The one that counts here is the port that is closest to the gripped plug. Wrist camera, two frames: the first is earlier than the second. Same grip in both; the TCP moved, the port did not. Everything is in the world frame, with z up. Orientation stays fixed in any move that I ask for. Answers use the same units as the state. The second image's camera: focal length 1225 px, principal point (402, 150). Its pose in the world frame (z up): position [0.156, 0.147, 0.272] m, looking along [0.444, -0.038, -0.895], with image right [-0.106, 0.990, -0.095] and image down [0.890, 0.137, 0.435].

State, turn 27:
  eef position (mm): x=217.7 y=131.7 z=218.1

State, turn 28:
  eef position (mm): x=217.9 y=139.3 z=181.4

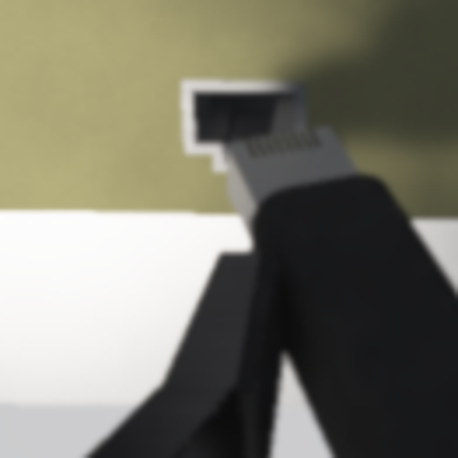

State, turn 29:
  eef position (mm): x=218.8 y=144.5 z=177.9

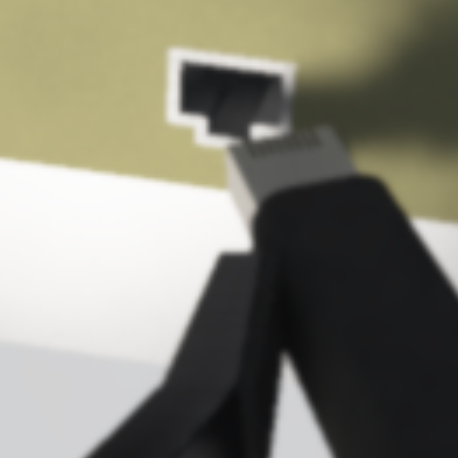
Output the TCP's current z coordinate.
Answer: 177.9
